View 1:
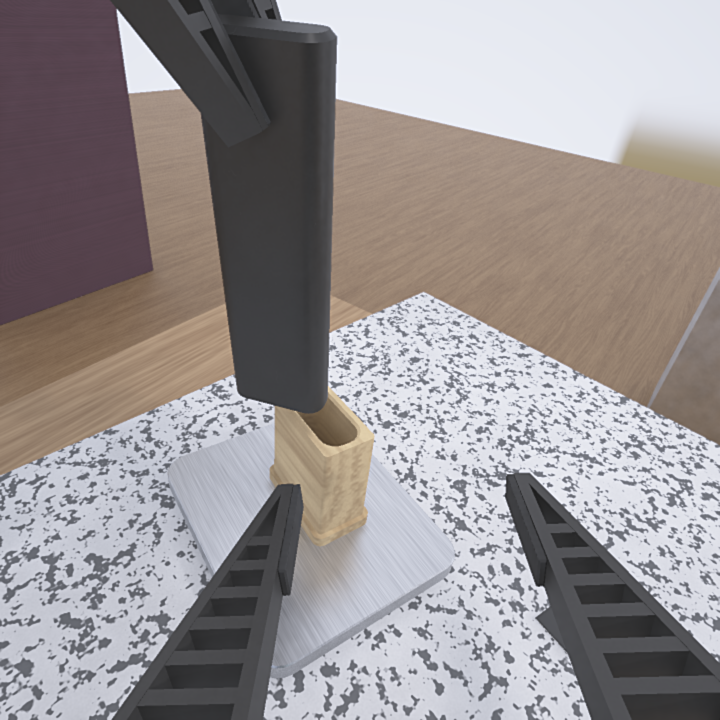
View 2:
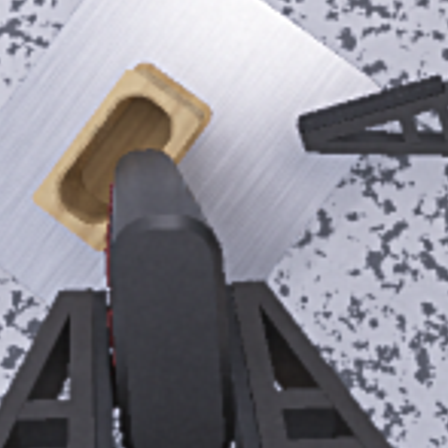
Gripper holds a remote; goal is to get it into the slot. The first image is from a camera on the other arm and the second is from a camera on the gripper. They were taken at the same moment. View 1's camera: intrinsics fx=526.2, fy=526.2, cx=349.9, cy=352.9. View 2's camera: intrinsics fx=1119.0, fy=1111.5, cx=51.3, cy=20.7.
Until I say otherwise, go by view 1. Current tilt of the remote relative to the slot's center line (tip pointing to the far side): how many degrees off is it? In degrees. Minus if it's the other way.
5
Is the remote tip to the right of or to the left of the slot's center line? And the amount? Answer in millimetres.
Left, 15 mm
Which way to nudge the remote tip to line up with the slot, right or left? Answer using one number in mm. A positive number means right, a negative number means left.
15
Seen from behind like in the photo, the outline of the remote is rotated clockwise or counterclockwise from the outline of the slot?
counterclockwise
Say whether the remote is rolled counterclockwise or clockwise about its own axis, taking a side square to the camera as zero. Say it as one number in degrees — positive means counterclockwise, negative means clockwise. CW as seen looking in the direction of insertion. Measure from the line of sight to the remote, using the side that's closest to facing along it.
-24
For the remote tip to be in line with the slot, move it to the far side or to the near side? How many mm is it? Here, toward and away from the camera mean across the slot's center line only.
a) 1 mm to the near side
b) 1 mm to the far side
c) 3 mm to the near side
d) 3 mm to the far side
d
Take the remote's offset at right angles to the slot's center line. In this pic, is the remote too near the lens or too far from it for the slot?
Too near
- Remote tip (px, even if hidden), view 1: [282, 394]
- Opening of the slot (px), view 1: [322, 413]
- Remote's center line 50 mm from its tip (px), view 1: [276, 275]
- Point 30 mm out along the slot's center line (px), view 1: [327, 348]
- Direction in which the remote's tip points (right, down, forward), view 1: [-0.05, 0.76, 0.65]
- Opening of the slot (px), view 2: [114, 160]
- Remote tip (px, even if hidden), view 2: [148, 221]
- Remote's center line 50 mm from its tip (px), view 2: [155, 259]
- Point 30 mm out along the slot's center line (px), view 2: [99, 171]
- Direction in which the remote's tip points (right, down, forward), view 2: [0.06, 0.04, 1.00]
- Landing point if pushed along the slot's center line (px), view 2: [152, 214]
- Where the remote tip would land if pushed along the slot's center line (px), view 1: [282, 418]
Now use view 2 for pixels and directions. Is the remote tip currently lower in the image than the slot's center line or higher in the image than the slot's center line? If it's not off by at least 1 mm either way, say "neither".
Lower
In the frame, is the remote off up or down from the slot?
down
